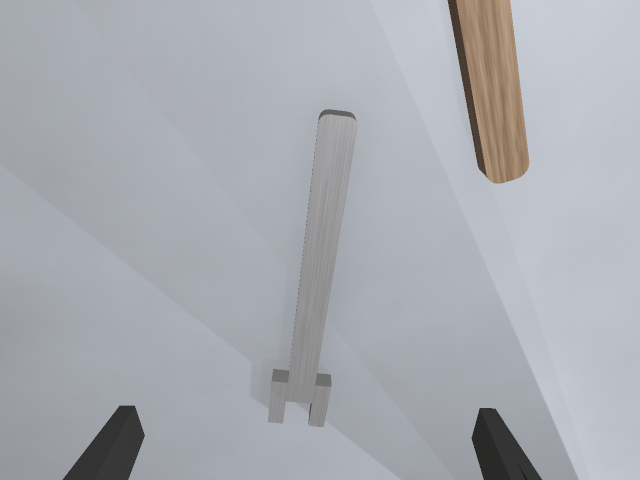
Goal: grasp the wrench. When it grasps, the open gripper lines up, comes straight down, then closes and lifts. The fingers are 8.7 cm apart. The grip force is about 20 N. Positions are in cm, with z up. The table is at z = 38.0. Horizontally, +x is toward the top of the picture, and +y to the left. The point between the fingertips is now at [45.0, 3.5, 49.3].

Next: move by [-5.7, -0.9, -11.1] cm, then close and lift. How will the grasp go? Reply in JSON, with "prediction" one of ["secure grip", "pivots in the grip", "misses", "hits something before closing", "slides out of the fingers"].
{"prediction": "secure grip"}
